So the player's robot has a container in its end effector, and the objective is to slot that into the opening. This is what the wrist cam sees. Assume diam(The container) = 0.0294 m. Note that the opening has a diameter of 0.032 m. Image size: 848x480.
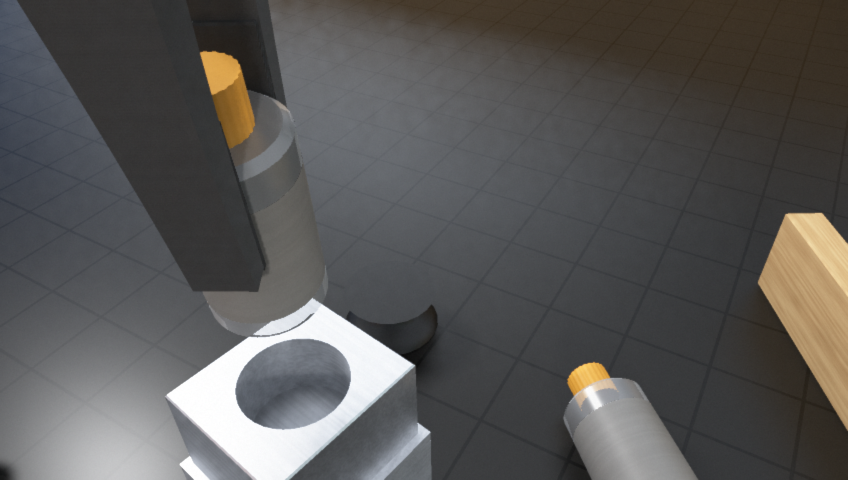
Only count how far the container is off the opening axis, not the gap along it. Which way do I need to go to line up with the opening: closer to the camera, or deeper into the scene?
Closer to the camera.
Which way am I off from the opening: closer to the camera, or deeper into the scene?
Deeper into the scene.
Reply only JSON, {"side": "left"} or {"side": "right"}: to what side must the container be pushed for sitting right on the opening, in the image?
{"side": "right"}
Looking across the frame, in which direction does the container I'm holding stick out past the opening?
To the left.
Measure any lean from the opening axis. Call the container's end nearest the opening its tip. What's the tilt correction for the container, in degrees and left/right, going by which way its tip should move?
3° left
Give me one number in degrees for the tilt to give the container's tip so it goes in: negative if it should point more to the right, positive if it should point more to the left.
+3°
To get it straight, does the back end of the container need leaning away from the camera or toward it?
Away from the camera
